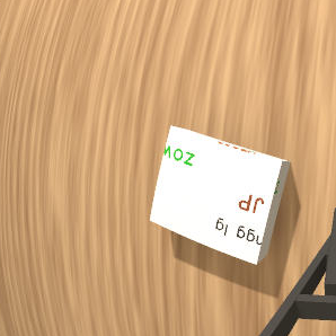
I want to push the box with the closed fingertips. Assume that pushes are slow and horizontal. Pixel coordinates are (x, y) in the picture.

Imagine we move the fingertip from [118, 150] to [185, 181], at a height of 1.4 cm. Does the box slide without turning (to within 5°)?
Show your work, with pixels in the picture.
In the picture, it goes mostly right.
The center of mass is at [217, 192].
The push's line passes through the center of mass.
Pushing right, through the center of mass, slides it with almost no turn.
Answer: Yes
